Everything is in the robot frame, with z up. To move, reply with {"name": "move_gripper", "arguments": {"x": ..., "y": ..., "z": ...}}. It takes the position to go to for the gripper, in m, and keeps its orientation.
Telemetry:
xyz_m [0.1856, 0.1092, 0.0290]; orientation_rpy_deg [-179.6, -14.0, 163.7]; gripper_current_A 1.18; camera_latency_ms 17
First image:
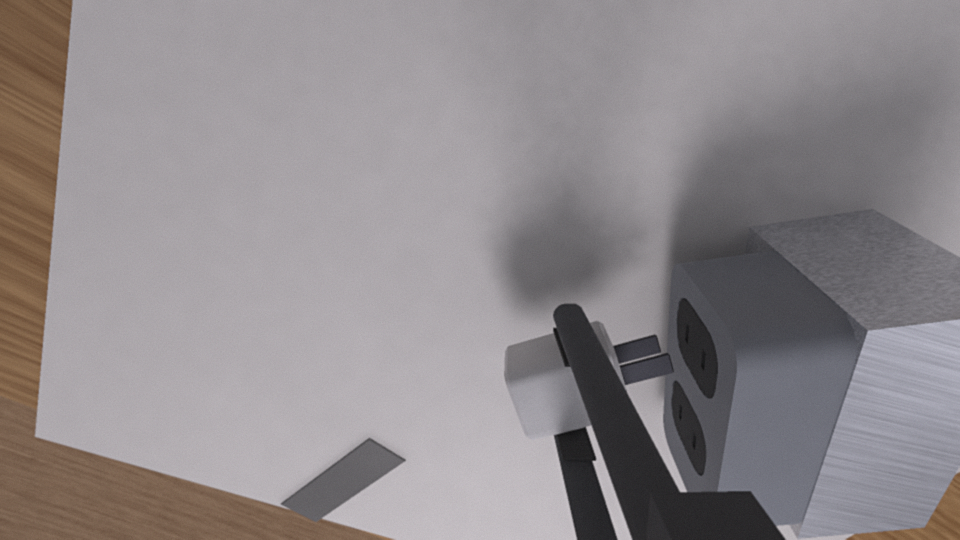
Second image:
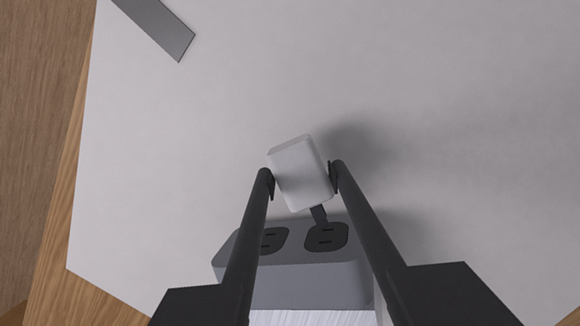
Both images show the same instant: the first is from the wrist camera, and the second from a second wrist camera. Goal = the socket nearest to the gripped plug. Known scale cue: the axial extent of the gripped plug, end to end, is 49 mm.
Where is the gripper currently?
[0.1856, 0.1092, 0.0290]
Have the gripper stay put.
{"name": "move_gripper", "arguments": {"x": 0.1856, "y": 0.1092, "z": 0.0290}}
